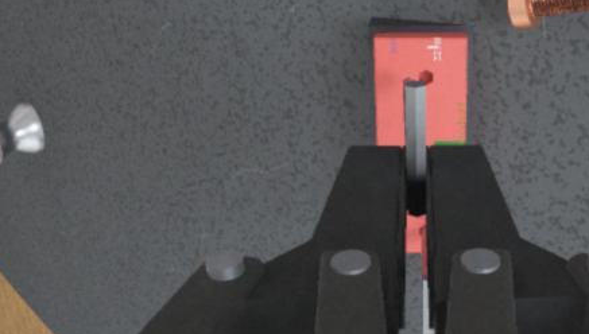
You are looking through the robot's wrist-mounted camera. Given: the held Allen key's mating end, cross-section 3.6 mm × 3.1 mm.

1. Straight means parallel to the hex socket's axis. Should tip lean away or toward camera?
away
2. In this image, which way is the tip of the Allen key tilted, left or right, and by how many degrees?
Left, 1.7 degrees
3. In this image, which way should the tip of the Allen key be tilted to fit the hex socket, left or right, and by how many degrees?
Right, 1.7 degrees
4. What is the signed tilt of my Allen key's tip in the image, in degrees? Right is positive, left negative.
-1.7°
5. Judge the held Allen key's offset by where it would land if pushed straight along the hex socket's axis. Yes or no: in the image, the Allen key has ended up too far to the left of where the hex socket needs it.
Yes
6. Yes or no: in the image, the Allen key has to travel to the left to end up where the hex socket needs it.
No
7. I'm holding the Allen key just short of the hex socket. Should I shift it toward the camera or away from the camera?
I should shift it away from the camera.
